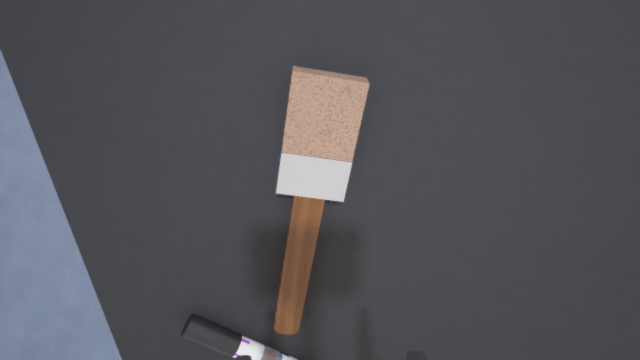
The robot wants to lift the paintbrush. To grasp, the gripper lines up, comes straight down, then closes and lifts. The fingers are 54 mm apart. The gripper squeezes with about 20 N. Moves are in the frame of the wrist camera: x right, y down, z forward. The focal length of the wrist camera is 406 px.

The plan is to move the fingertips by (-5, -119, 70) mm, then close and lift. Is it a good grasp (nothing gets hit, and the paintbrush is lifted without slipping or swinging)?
No.

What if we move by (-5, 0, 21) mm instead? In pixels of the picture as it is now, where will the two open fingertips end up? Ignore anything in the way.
(247, 336) and (383, 333)

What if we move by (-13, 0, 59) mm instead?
(246, 306) and (355, 304)

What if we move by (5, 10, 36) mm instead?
(276, 345) and (400, 342)

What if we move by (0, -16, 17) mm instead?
(259, 299) and (397, 296)

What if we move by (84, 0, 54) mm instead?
(446, 309) and (557, 307)

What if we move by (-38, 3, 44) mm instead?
(184, 323) and (304, 320)

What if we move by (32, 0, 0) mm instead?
(344, 359) and (498, 355)
